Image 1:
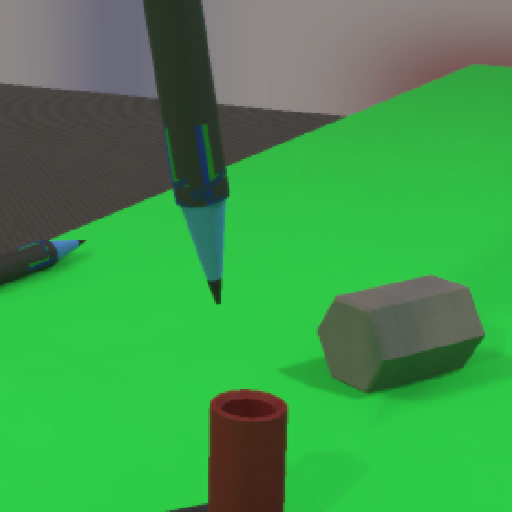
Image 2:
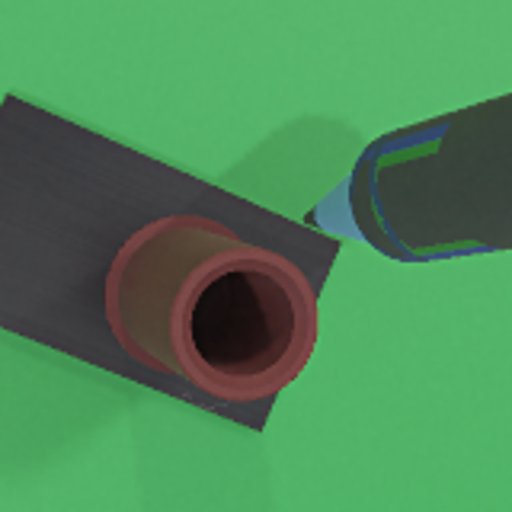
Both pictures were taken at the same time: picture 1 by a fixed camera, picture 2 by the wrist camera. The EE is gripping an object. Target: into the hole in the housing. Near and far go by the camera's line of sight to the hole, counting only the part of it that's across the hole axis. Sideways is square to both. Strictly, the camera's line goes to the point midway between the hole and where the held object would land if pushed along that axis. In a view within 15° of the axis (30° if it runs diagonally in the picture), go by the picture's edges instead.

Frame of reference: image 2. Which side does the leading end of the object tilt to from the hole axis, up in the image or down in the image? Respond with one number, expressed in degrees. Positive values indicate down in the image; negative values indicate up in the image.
9.7
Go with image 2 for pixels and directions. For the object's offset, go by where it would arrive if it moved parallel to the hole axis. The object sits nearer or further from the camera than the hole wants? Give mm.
Nearer, 7.2 mm.
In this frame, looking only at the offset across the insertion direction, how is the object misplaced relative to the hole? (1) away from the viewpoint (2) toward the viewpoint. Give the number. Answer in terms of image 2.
2
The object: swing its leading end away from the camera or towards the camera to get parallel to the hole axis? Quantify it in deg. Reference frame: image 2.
Away, 1.7°
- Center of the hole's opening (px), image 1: x=248, y=404
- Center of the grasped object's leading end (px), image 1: x=218, y=303
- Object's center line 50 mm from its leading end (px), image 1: x=190, y=123
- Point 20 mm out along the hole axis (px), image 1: x=250, y=337
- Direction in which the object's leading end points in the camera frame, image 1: [0.19, 0.94, 0.29]
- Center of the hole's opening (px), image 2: x=246, y=324
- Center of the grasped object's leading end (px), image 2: x=308, y=219
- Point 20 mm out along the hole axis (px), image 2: x=284, y=343
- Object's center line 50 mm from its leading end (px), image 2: x=499, y=174
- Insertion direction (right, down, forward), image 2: [-0.32, 0.00, 0.95]
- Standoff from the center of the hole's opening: 34.8 mm
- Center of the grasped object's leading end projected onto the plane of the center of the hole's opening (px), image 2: x=237, y=203
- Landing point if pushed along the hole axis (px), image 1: x=215, y=423
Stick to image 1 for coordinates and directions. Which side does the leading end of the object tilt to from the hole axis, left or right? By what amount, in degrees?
Right, 8.9°
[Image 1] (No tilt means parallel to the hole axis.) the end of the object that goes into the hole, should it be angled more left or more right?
left
